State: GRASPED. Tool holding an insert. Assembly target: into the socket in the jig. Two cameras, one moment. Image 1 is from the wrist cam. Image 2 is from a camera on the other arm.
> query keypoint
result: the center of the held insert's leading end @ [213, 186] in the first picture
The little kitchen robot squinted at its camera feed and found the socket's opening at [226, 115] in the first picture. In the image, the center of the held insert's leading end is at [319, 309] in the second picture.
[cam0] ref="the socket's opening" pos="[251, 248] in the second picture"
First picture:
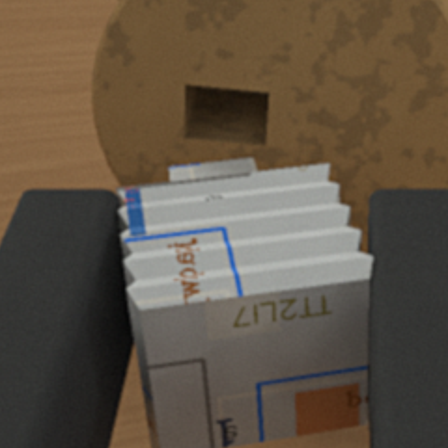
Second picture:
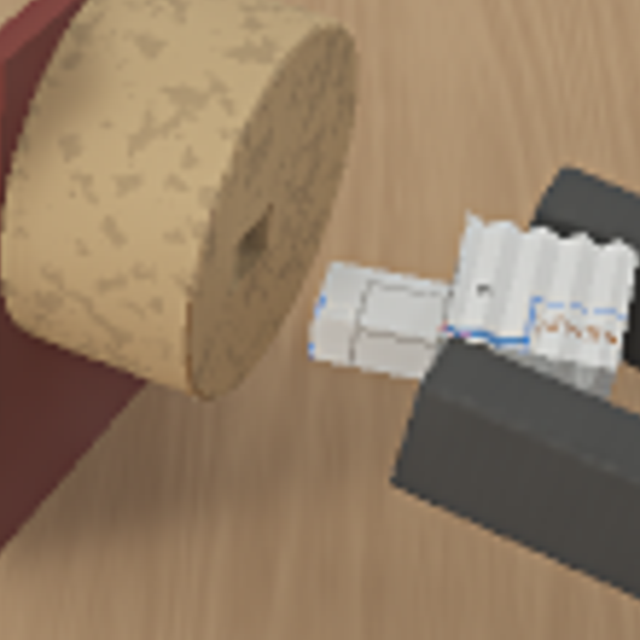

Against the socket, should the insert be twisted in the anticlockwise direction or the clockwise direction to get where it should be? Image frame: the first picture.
clockwise
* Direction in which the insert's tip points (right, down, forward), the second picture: [-0.96, -0.23, 0.17]
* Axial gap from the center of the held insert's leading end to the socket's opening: 1.08 cm

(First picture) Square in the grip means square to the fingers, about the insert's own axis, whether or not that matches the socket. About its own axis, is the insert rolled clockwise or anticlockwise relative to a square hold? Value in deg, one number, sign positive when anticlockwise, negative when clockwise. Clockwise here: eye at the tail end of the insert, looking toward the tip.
-0.1

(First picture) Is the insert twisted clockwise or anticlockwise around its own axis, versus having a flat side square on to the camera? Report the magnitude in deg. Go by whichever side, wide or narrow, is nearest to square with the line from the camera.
Clockwise, 8.5°
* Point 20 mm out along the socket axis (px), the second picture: [391, 298]
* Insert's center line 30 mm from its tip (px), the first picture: [249, 323]

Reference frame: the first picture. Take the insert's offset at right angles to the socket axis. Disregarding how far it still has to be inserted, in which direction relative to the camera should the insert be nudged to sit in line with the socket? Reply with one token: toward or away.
toward

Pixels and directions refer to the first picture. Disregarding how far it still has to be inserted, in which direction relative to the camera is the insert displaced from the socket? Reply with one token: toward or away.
away
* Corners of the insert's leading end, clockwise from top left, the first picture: [170, 166], [250, 158], [253, 205], [176, 214]
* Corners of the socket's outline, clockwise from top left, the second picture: [273, 202], [265, 253], [229, 295], [236, 244]
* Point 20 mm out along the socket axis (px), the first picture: [211, 188]
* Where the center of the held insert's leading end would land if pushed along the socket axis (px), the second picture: [245, 282]
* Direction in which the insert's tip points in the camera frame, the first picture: [-0.23, -0.56, 0.79]
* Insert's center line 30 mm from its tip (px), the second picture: [547, 354]
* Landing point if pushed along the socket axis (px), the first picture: [220, 148]

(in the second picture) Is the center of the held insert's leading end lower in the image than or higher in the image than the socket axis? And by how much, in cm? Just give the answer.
Lower, 0.43 cm

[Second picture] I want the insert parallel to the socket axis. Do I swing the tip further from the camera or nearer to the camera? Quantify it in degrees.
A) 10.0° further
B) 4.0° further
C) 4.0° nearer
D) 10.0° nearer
A

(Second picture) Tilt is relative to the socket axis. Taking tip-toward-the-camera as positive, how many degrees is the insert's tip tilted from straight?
10.0 degrees
